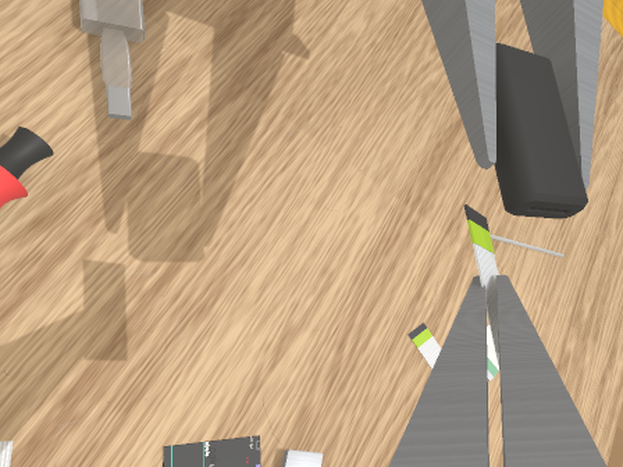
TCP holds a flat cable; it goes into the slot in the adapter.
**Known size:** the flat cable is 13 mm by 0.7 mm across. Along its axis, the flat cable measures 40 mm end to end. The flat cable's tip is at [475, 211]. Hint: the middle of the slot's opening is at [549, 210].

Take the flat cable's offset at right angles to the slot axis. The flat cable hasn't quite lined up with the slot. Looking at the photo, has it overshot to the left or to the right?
It has overshot to the left.
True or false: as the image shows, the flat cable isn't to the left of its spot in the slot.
False
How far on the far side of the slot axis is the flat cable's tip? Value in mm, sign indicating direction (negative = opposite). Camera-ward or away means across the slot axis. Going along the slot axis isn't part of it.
-13.4
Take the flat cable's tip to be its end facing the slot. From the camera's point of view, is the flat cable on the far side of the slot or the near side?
The near side
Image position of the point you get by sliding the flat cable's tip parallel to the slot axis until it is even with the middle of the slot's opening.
[475, 210]
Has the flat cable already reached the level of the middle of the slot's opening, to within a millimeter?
Yes
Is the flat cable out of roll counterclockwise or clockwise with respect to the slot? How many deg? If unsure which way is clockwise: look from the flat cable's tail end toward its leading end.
Clockwise, 32°
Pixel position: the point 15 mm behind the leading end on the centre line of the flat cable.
[487, 267]
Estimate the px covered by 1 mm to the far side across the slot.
1.2
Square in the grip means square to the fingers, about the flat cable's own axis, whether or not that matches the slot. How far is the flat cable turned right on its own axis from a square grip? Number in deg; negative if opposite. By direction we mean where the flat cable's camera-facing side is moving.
-22
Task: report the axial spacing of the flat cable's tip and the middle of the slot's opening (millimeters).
0.5 mm
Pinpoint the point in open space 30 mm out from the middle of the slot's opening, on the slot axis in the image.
[575, 315]
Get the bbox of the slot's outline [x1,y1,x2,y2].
[527, 207, 570, 213]
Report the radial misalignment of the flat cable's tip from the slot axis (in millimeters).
23.2 mm
